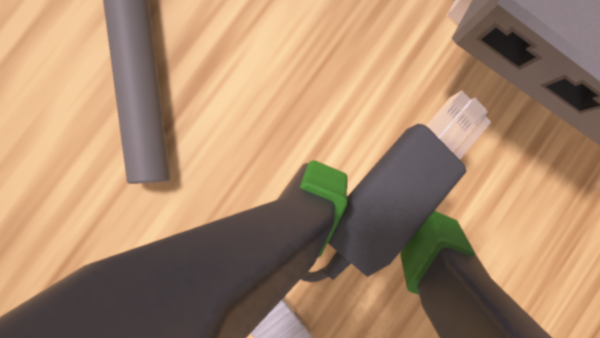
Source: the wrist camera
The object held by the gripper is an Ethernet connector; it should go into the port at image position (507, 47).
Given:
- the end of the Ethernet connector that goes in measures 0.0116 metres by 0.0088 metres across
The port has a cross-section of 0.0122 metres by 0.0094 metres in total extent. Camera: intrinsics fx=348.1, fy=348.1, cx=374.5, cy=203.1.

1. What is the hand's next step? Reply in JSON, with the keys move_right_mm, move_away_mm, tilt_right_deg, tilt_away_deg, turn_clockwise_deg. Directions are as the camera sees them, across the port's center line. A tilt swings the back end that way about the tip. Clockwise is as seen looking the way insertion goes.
{"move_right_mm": 0.8, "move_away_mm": -11.5, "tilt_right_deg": 11, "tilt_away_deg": 8, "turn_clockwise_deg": -2}
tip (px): (470, 109)
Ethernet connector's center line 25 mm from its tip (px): (412, 176)
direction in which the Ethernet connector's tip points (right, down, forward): [0.65, -0.75, 0.15]
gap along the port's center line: 12.7 mm
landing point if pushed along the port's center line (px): (492, 68)
